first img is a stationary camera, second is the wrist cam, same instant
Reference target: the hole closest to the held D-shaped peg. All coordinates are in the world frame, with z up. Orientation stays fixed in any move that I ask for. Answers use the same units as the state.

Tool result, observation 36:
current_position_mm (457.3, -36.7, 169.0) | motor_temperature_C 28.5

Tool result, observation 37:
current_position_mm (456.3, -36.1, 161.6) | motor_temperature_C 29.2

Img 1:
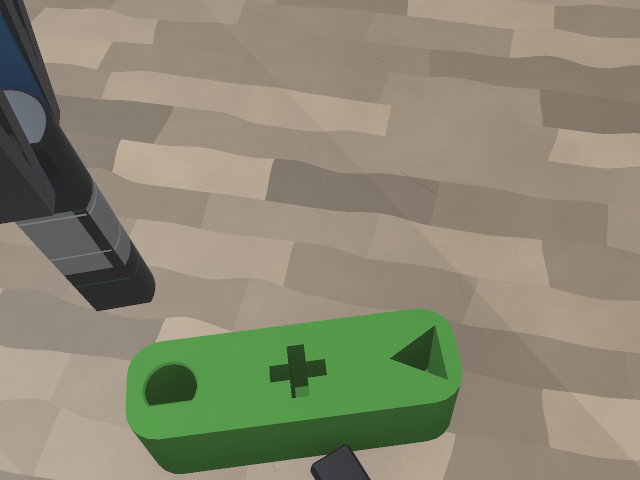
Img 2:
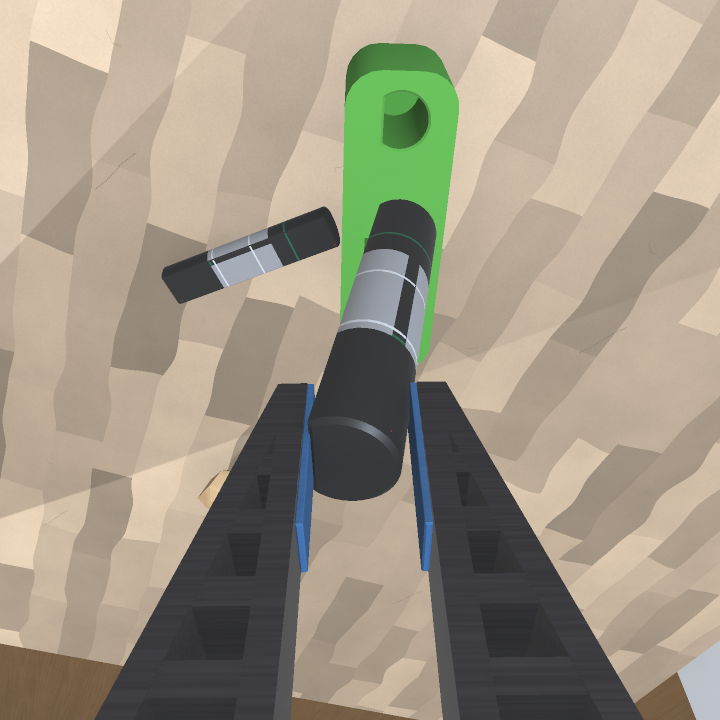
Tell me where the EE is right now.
(456.3, -36.1, 161.6)

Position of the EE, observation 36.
(457.3, -36.7, 169.0)

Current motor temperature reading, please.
29.2 C
